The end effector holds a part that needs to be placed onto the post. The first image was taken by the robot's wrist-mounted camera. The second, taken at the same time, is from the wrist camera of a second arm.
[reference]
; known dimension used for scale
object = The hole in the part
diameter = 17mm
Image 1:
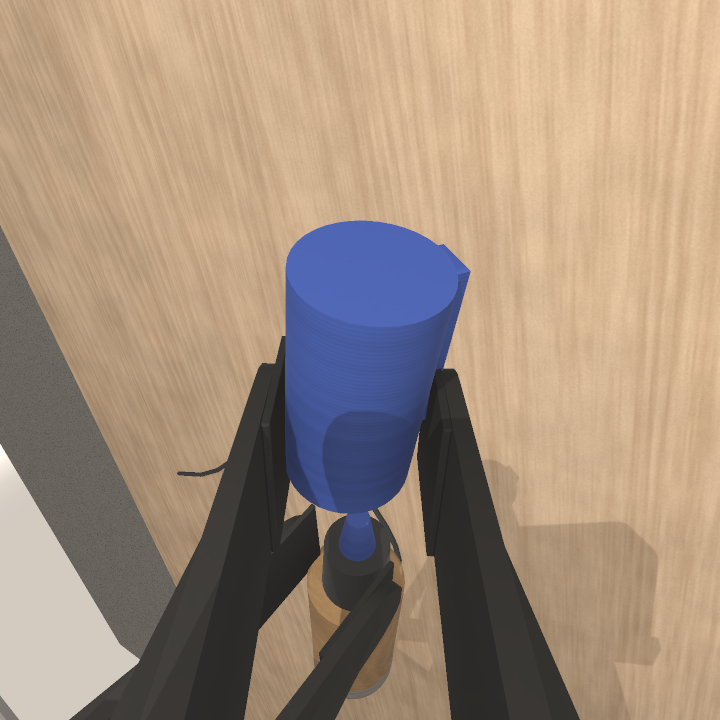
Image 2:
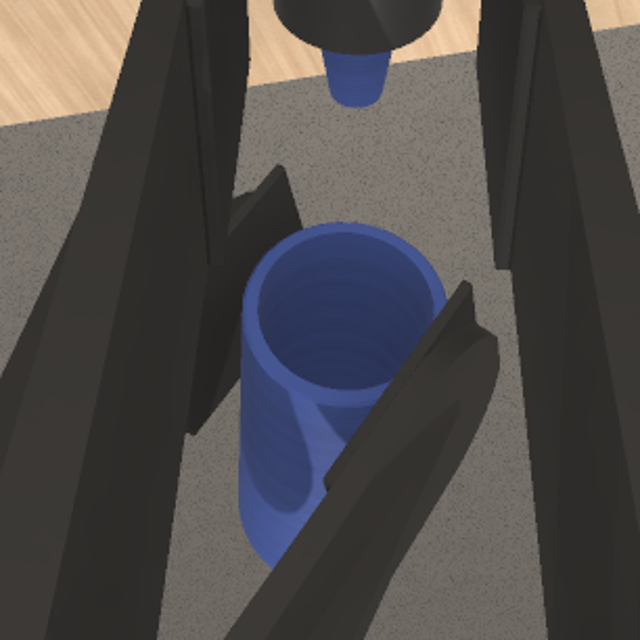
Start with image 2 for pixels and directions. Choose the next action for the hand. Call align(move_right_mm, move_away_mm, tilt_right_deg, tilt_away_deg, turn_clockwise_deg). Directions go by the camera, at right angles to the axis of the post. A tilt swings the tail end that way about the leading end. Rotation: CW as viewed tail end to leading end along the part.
align(0.5, 4.4, 3, -3, 0)
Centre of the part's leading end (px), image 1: [347, 459]
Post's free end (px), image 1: [358, 517]
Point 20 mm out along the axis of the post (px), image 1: [360, 458]
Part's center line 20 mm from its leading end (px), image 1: [358, 374]
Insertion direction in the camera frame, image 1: [-0.02, 0.70, 0.71]
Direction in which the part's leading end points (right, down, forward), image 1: [-0.09, 0.70, 0.71]
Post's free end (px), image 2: [356, 88]
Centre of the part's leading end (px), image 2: [346, 306]
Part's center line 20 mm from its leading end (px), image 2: [334, 414]
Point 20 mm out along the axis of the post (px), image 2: [353, 236]
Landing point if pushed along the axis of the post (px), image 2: [349, 126]
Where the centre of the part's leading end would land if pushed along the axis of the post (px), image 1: [346, 535]
